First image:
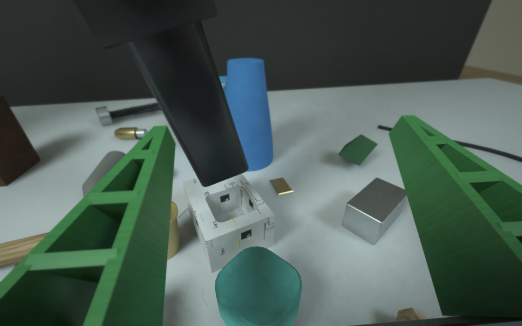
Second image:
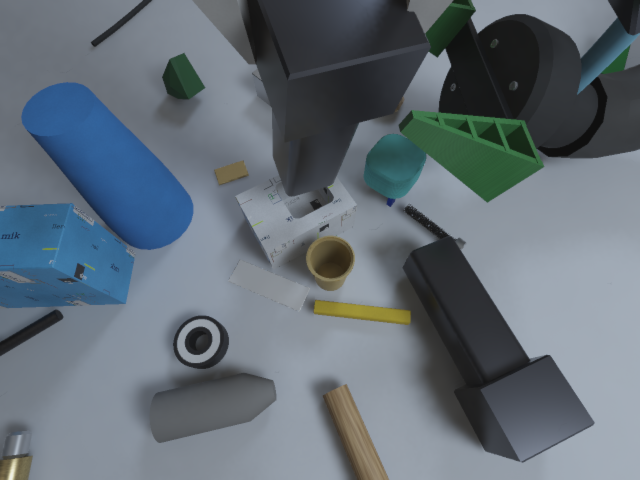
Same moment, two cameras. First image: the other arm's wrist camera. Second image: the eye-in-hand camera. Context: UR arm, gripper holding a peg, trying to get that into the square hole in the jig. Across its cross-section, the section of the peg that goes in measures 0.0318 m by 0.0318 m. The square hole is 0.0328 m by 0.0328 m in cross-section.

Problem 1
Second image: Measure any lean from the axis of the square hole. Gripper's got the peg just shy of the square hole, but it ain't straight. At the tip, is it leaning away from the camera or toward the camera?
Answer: Away
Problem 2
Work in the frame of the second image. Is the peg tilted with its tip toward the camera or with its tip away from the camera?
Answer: It's tilted 12.5° with its tip away from the camera.
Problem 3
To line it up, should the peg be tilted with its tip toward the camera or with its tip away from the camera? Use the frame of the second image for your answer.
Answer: Tilt it 12.5° with its tip toward the camera.
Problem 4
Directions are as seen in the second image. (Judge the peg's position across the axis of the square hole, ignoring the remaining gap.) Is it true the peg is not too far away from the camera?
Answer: Yes
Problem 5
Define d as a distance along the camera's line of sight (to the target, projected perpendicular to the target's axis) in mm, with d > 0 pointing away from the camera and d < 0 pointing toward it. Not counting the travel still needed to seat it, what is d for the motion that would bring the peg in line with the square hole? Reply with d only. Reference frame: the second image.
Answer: 3.5
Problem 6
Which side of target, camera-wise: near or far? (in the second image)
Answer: Near.
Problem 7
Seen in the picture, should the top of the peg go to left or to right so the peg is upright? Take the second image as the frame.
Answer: left
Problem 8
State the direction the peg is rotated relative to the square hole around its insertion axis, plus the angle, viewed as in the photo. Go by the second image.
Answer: clockwise, 9.7°
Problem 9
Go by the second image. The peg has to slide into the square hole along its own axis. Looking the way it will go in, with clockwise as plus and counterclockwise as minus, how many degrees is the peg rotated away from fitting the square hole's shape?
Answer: +9.7°
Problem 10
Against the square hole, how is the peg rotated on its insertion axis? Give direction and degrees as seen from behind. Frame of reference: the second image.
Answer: Clockwise 9.7°
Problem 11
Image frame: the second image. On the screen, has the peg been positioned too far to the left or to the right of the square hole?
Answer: It has been positioned too far to the right.
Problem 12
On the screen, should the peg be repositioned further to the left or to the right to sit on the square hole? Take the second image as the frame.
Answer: It should be repositioned further to the left.
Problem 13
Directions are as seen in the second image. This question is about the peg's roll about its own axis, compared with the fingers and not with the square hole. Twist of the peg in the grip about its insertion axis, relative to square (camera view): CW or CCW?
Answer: CCW
